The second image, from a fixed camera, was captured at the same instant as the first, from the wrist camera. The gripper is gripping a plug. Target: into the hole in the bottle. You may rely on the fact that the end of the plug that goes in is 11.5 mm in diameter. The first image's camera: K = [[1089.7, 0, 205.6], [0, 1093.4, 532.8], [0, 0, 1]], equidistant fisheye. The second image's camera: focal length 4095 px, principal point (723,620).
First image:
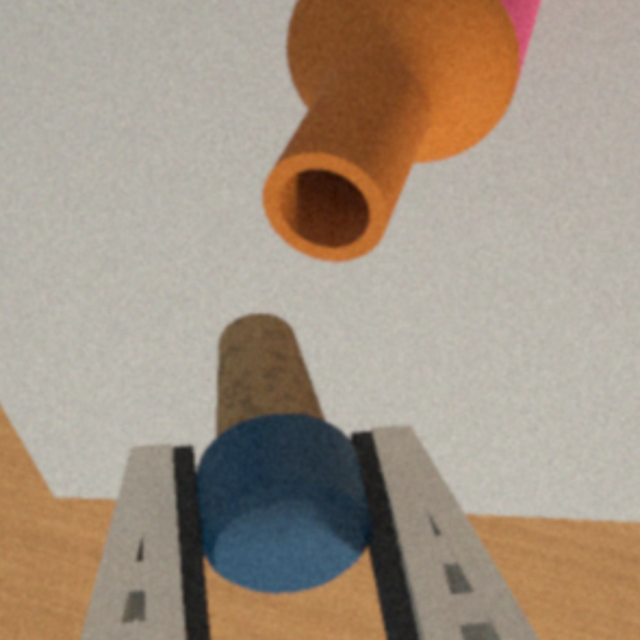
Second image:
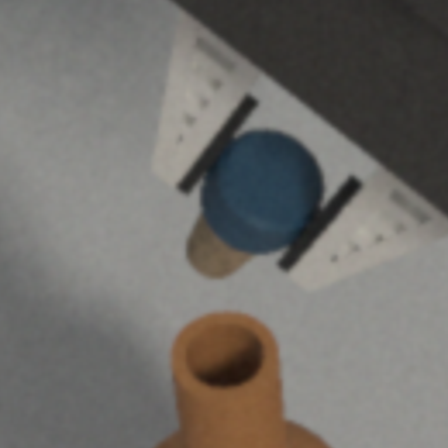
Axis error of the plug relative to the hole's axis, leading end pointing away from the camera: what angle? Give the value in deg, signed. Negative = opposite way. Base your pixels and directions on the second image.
15

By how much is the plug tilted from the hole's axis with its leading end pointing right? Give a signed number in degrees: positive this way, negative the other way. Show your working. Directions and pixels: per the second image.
Leading end at (213,252)
20 mm back along its center line: (253,202)
If it were straight, that would be at (204,172)
The difference has a component of 45.7 px right
At about 6.88 px/mm, that's 45.7 / 6.88 = 6.6 mm
Its tail end leans asin(6.6 / 20) = 19° that way, so its leading end points left
Answer: -19
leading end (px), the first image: (257,343)
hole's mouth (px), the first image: (324,209)
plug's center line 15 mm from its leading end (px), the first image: (272,438)
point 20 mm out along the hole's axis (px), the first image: (278,300)
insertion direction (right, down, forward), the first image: [0.35, -0.74, 0.57]
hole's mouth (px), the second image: (224,355)
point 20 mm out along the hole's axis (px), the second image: (216,281)
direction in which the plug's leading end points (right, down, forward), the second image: [-0.40, 0.29, 0.87]
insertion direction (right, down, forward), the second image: [-0.04, 0.51, 0.86]
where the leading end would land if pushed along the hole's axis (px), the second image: (224,356)
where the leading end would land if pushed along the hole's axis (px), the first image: (324,209)
